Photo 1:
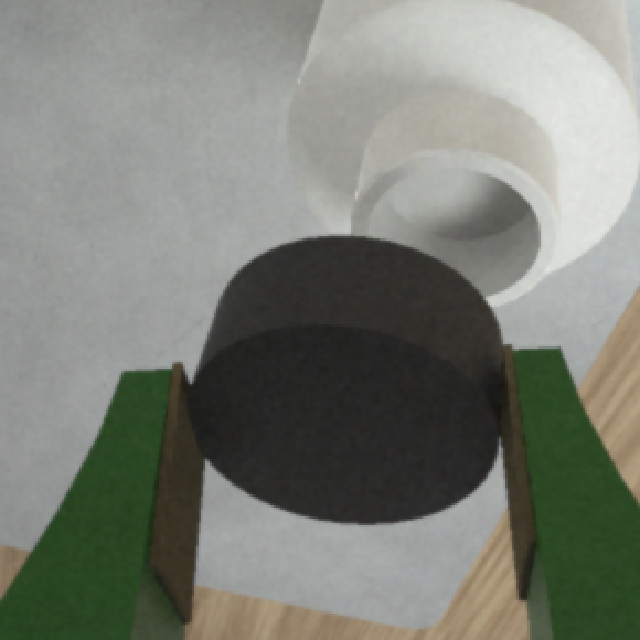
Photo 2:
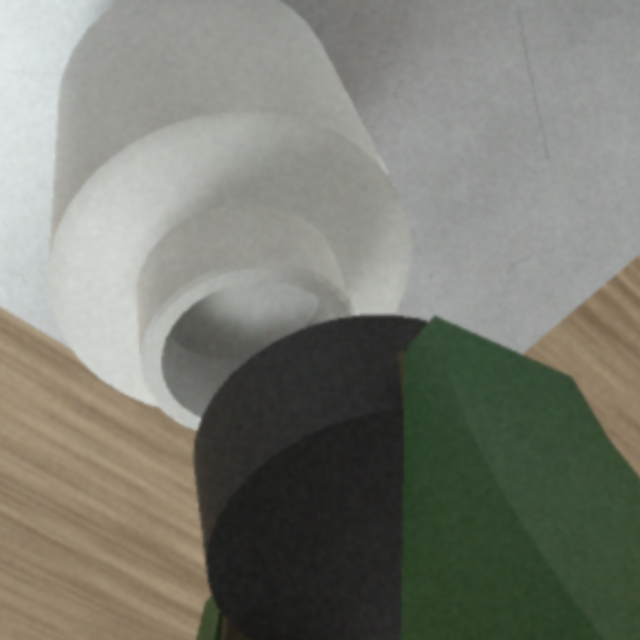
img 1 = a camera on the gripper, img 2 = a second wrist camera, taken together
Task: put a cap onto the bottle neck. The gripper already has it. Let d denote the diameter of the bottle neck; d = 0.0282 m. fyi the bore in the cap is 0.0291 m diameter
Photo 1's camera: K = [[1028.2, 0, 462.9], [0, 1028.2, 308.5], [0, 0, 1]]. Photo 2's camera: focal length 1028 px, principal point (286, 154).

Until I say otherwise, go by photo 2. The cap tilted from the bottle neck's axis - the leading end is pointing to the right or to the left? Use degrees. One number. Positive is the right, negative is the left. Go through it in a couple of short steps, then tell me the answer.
Leading end at (351, 440)
10 mm back along its center line: (374, 515)
If it were straight, that would be at (374, 515)
The difference has a component of 0.0 px to the left
At about 10.38 px/mm, that's 0.0 / 10.38 = 0.0 mm
Its back end leans asin(0.0 / 10) = 0° that way
So: 0

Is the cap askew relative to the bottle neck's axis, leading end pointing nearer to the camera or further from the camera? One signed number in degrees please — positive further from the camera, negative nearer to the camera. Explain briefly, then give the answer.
Leading end at (351, 440)
10 mm back along its center line: (374, 515)
If it were straight, that would be at (374, 515)
The difference has a component of 0.0 px nearer to the camera
At about 7.12 px/mm, that's 0.0 / 7.12 = 0.0 mm
Its back end leans asin(0.0 / 10) = 0° that way
So: 0

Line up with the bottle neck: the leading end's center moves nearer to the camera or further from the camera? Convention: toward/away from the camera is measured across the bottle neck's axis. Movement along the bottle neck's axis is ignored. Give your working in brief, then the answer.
Photo 2: leading end at (351, 440), bottle neck at (252, 356)
Photo 1: leading end at (359, 343), bottle neck at (454, 237)
Let g be the gap along the axis, d the offset away from photo 2's camera, and s the offset to the right in photo 2
s ≈ 8.5 mm
In photo 2 it looks 10.8 mm out along the axis: 0.65 g + 0.76 d - 0.04 s = 10.8
In photo 1 it looks 13.3 mm out along the axis: 0.65 g - 0.53 d - 0.55 s = 13.3
Solving: g = 23.3 mm, d = -5.3 mm
So: Further

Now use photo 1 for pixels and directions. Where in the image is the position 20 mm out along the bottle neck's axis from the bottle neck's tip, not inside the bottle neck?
(444, 345)

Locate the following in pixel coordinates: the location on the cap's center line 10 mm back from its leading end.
(348, 409)

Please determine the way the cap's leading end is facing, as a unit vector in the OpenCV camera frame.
[0.06, -0.69, 0.72]

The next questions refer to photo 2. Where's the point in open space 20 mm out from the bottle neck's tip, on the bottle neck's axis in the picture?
(278, 473)

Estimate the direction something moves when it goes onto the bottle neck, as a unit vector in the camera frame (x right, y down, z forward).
[-0.17, -0.47, 0.86]

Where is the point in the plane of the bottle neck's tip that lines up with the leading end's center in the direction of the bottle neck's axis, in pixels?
(309, 306)

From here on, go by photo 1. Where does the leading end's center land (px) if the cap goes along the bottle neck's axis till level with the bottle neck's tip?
(382, 216)

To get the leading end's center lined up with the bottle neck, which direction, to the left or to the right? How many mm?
Right, 9.8 mm

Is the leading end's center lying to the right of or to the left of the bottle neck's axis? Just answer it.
Left
